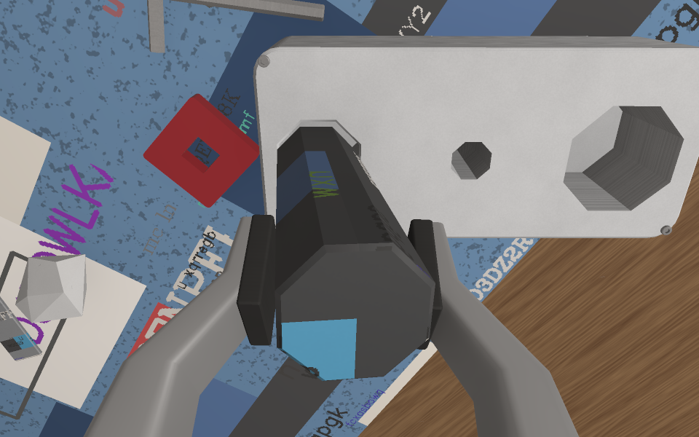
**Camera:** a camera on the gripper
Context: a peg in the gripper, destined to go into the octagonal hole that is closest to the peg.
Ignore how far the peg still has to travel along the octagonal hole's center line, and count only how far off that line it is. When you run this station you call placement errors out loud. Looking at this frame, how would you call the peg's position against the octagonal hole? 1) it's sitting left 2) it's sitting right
1
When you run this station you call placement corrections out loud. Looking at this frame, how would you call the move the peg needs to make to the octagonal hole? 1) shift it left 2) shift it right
2
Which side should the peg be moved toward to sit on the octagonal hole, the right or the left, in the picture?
right
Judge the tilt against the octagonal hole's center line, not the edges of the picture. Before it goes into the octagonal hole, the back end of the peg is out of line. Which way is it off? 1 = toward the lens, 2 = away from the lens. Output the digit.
1
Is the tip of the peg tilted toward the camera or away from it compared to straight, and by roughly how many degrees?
Away from the camera, 5.2°
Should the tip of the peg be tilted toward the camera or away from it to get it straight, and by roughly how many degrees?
Toward the camera, 5.2°
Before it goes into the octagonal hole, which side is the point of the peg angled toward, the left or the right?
It's angled toward the left.
